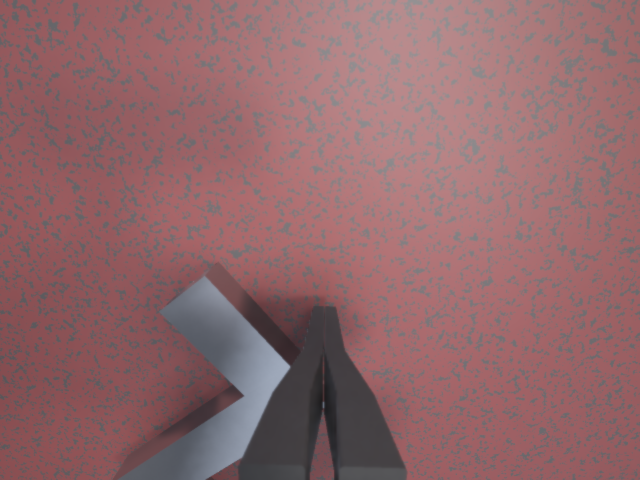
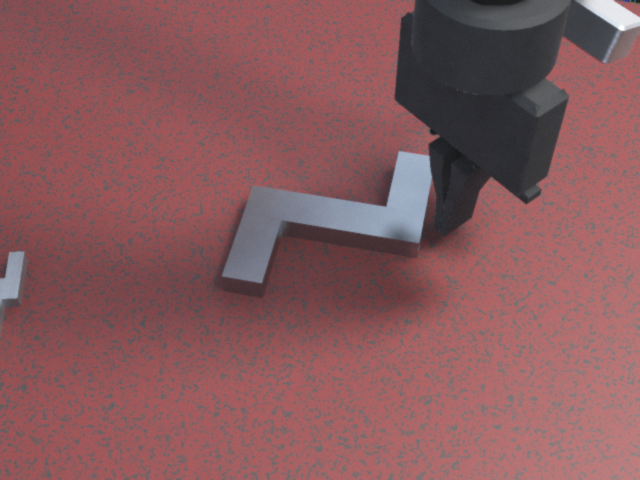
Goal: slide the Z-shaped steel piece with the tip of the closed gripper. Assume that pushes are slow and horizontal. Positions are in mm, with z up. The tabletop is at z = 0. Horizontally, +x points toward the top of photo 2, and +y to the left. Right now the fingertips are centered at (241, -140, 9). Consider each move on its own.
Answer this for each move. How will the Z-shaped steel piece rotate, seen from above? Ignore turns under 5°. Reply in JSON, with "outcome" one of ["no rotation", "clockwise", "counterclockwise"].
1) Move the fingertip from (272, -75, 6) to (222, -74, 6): {"outcome": "clockwise"}
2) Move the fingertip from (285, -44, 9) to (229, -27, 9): {"outcome": "counterclockwise"}
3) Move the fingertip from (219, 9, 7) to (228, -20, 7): {"outcome": "no rotation"}
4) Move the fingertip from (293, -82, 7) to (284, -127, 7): {"outcome": "clockwise"}
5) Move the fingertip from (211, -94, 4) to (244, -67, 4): {"outcome": "counterclockwise"}
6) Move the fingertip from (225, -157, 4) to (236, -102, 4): {"outcome": "no rotation"}
